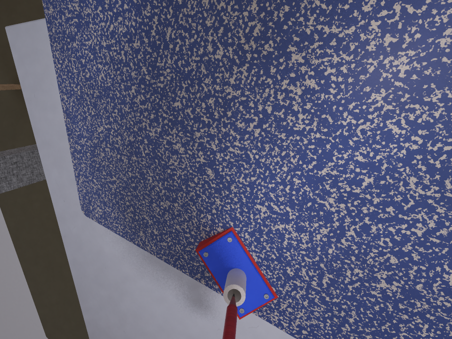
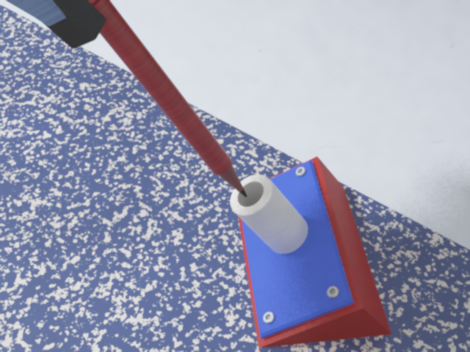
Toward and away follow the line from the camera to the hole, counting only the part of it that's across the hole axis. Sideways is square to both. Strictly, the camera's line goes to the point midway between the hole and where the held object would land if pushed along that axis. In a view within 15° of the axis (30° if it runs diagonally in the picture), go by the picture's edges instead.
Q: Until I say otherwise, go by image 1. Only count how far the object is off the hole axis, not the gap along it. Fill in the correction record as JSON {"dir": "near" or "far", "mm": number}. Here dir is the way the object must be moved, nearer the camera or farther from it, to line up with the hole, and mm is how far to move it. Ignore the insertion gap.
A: {"dir": "far", "mm": 2}
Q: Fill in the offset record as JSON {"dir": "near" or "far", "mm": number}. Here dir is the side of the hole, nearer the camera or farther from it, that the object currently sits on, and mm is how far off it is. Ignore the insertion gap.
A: {"dir": "near", "mm": 2}
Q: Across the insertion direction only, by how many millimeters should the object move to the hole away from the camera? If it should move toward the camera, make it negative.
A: +2 mm
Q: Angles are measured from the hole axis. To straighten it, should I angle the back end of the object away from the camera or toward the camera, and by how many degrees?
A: Toward the camera, 5 degrees
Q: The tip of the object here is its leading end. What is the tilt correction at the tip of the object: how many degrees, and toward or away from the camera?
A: 5° away from the camera
